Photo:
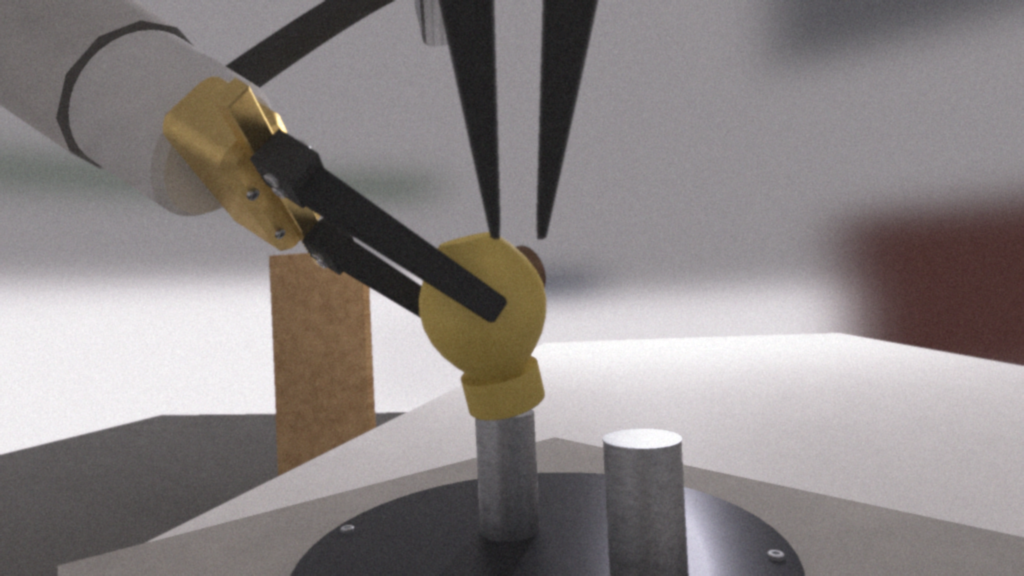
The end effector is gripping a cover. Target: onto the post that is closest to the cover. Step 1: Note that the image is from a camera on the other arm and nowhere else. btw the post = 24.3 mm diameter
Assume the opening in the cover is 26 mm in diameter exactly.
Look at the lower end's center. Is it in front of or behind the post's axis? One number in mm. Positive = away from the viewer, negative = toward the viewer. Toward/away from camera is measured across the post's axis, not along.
-4.1
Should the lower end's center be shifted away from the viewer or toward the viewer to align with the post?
away
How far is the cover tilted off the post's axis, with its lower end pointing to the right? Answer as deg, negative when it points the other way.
+10
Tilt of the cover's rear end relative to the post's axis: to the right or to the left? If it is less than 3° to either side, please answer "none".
left
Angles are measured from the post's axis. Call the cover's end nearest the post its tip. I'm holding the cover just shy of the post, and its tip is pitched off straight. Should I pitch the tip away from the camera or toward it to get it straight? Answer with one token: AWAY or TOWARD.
TOWARD
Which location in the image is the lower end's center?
[507, 402]
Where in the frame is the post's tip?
[504, 412]
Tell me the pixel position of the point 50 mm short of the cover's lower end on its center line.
[477, 282]
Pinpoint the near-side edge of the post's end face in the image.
[504, 418]
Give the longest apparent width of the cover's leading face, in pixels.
78 px
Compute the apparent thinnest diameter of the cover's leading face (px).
30 px
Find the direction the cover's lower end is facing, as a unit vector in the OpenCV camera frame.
[0.22, 0.95, 0.21]
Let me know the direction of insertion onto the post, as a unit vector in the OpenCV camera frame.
[0.05, 1.00, -0.02]
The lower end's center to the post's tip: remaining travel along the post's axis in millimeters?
4.9 mm
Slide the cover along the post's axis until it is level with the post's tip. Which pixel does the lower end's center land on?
[507, 414]
